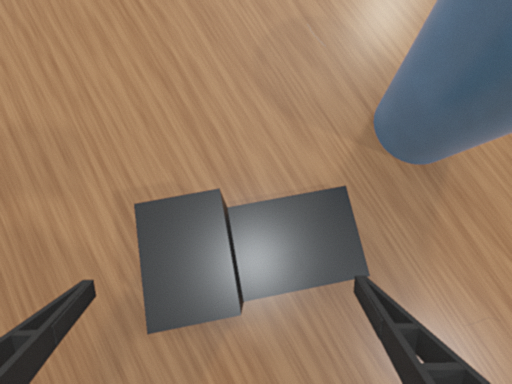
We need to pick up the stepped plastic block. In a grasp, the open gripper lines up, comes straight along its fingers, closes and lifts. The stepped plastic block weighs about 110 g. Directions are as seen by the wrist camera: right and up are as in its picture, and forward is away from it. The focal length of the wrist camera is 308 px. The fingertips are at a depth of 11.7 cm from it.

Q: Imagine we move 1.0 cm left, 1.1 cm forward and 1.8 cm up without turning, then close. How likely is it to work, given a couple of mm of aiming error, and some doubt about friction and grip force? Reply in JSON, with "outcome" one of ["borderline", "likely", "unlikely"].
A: {"outcome": "likely"}

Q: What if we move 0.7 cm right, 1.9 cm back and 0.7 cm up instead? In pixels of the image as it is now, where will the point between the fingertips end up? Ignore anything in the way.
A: (241, 282)

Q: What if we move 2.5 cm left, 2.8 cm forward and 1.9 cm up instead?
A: (178, 227)
